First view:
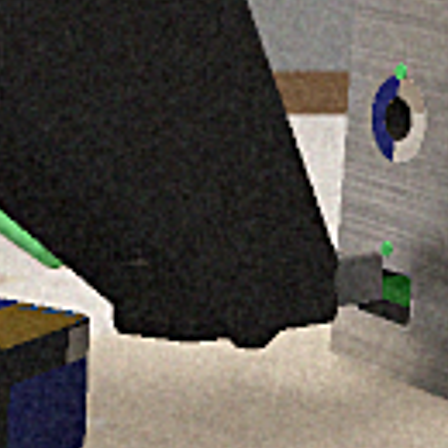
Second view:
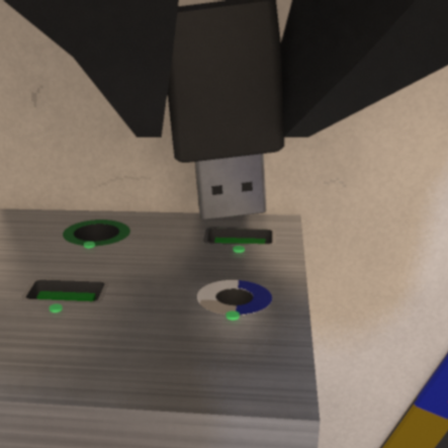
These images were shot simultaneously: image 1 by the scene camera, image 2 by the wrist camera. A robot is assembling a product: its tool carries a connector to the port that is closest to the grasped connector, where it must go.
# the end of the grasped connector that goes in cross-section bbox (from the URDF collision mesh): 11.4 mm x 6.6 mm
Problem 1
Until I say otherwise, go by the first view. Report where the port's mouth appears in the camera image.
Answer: (384, 293)
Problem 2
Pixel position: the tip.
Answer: (354, 273)
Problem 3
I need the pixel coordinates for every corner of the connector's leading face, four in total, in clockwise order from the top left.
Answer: (325, 247), (383, 251), (384, 300), (327, 295)
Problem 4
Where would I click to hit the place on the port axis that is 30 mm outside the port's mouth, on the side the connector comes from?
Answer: (201, 313)
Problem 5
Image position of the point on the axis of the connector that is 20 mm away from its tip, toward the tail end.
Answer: (239, 290)
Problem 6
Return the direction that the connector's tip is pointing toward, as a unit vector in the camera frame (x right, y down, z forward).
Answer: [0.80, -0.15, 0.58]
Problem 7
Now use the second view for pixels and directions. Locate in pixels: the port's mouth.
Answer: (240, 236)
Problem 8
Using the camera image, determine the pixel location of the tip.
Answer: (232, 210)
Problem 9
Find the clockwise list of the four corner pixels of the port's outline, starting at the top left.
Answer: (209, 228), (272, 229), (272, 244), (206, 242)
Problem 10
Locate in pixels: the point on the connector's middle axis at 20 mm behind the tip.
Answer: (223, 95)
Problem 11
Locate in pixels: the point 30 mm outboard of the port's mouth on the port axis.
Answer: (244, 68)
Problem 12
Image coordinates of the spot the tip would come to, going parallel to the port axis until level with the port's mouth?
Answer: (231, 243)
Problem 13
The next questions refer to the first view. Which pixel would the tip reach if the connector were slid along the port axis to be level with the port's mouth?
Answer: (392, 269)
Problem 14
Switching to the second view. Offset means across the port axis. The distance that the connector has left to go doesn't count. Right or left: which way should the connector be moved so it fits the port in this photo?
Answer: right
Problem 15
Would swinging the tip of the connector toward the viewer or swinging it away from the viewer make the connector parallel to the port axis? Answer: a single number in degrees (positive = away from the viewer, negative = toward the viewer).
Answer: 1
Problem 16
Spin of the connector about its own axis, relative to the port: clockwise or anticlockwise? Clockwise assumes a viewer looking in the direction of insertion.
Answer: anticlockwise
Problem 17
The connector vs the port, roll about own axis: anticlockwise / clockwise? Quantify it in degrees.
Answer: anticlockwise, 9°
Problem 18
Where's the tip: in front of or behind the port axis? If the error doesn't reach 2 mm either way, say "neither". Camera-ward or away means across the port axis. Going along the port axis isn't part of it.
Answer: in front
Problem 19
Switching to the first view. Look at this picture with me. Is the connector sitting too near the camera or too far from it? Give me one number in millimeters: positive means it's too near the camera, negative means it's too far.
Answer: +2.4 mm
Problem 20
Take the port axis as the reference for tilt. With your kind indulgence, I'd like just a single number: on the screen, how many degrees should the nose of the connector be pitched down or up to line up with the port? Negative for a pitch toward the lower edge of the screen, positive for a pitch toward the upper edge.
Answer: -2°
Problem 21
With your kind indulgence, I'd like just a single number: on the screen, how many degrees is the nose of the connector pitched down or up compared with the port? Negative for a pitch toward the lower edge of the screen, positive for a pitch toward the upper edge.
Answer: +2°
